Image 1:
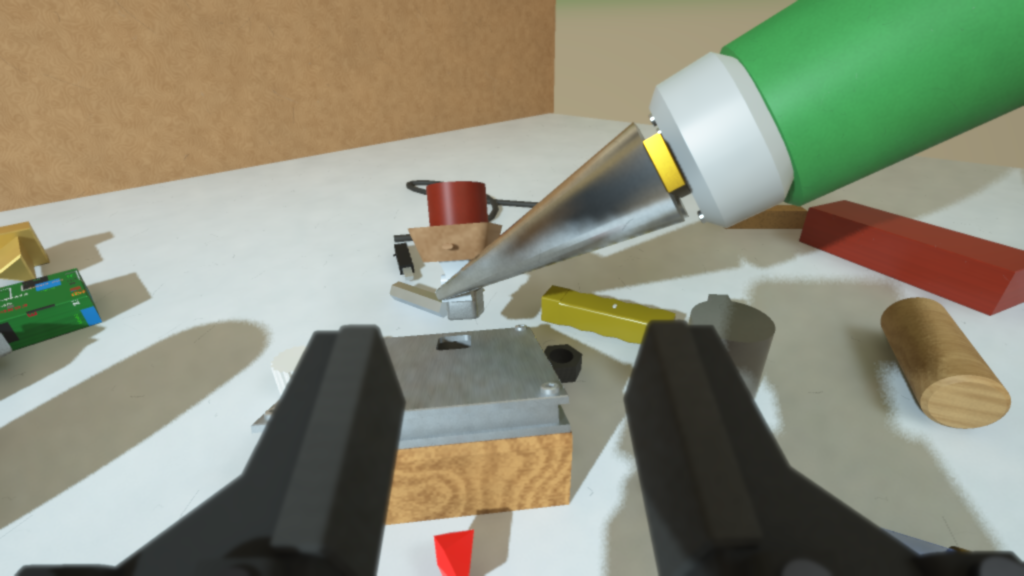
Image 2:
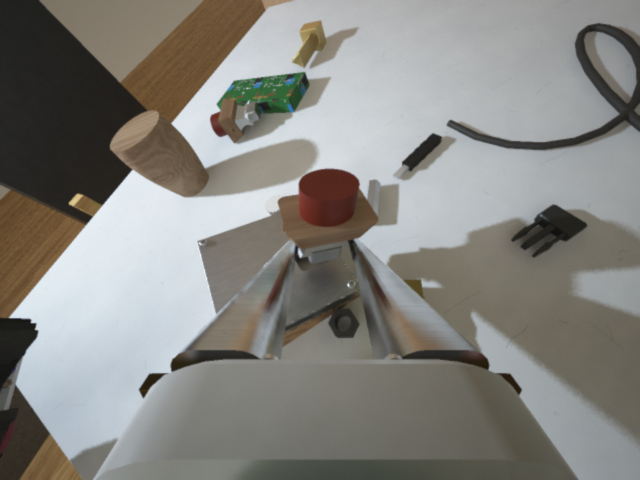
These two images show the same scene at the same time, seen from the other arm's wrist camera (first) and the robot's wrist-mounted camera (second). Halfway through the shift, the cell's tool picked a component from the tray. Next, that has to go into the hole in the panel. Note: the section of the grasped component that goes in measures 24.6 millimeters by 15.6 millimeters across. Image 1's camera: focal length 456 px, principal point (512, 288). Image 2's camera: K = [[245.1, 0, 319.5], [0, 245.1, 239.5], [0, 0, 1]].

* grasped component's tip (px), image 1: (466, 315)
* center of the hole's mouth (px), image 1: (454, 342)
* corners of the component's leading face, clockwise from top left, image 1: (447, 320), (457, 312), (484, 311), (477, 318)
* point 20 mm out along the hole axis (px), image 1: (450, 303)
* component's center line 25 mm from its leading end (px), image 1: (462, 267)
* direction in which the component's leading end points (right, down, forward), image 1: [0.07, 0.99, 0.10]
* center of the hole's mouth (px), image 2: (312, 258)
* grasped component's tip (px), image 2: (323, 253)
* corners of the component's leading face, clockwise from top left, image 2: (306, 249), (334, 243), (340, 257), (311, 264)
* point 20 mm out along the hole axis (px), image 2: (311, 243)
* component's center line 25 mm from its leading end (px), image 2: (325, 231)
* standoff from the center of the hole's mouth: 11.8 mm
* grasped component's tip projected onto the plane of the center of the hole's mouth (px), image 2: (323, 261)
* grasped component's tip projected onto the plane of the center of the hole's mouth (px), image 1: (468, 337)
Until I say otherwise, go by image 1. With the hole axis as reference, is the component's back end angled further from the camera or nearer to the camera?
further
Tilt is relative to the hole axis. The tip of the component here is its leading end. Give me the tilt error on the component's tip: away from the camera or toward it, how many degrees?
Toward the camera, 3°
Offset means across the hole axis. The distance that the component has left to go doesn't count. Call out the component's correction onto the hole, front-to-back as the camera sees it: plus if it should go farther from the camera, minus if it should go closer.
-6.1 mm
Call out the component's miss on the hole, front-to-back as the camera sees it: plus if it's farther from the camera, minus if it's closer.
+6.1 mm
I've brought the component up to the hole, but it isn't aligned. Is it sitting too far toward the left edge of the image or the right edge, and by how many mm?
The right edge, 7.5 mm
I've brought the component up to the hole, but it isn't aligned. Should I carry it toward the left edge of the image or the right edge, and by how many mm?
The left edge, 7.5 mm
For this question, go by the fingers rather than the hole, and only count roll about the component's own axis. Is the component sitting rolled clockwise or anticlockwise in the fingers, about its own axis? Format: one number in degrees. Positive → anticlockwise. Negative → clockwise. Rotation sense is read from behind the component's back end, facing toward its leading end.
17
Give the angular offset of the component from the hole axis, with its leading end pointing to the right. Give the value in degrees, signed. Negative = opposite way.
0
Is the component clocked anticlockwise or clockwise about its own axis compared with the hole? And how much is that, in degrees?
clockwise, 11°
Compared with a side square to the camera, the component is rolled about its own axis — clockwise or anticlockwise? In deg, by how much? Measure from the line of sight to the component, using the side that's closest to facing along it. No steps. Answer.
clockwise, 12°
